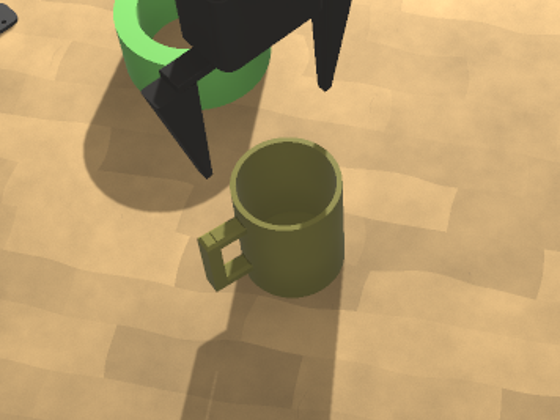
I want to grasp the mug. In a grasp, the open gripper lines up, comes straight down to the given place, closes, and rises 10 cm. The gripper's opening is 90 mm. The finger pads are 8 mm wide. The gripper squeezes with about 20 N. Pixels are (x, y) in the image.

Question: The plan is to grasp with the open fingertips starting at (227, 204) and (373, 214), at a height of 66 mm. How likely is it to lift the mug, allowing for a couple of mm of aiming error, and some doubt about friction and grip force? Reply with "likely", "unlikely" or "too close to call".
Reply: likely
